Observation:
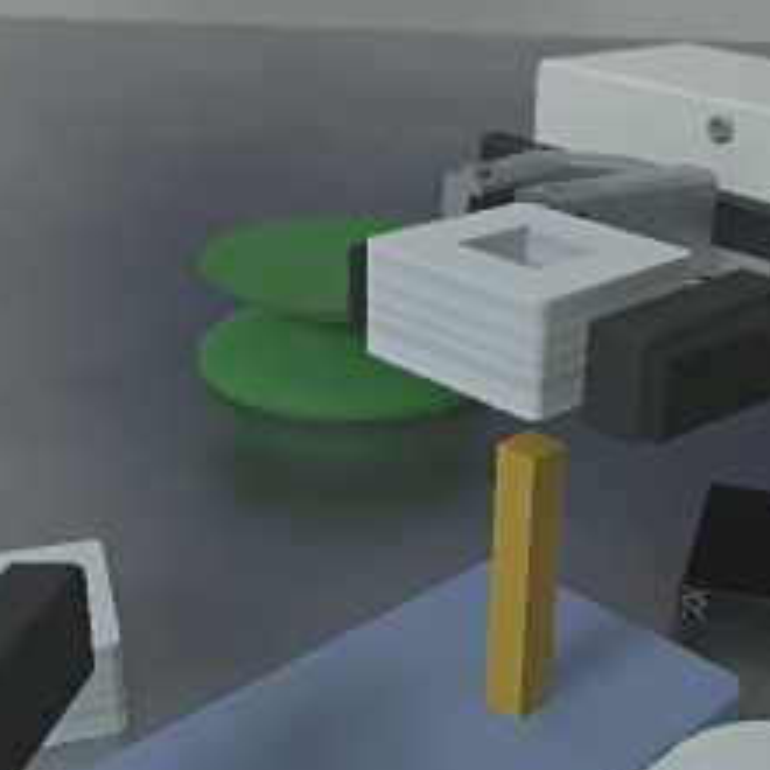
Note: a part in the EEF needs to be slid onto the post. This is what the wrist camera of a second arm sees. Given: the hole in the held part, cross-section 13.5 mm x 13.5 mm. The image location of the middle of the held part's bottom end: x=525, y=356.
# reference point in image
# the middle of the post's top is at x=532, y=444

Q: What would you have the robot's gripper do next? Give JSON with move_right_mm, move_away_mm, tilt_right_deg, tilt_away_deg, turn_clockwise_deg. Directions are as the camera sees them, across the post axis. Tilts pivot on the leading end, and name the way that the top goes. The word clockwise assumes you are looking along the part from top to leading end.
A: {"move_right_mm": 1.5, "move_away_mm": 0.1, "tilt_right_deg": 0, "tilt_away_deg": 0, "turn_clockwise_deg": 0}
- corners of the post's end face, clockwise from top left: x=498, y=444, x=530, y=430, x=566, y=445, x=534, y=460
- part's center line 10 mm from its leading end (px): x=529, y=281
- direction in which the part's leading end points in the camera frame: [-0.07, 0.93, 0.36]
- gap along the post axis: 12.3 mm
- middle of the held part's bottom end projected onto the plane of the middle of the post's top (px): x=520, y=444
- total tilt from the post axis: 0°
